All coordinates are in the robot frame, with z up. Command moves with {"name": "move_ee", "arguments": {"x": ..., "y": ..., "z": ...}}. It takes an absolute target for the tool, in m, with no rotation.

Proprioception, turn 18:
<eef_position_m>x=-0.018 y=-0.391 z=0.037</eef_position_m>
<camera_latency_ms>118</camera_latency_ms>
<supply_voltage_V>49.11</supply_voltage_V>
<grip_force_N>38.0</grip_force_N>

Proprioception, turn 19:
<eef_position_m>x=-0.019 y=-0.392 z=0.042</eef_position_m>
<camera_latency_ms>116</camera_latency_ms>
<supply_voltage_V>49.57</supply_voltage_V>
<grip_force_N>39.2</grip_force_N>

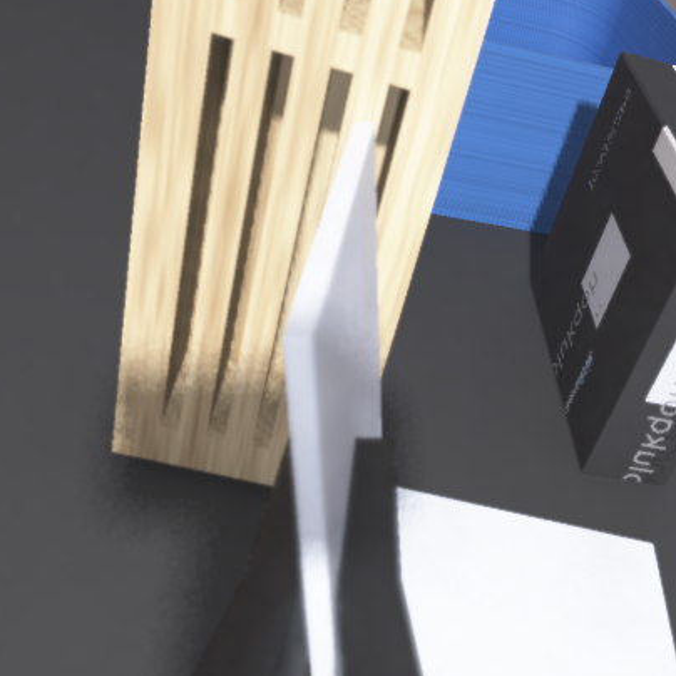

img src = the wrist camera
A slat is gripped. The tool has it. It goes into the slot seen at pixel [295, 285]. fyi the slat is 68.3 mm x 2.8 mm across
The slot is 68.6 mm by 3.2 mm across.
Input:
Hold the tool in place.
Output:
{"name": "move_ee", "arguments": {"x": -0.019, "y": -0.392, "z": 0.042}}
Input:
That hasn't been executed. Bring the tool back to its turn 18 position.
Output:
{"name": "move_ee", "arguments": {"x": -0.018, "y": -0.391, "z": 0.037}}
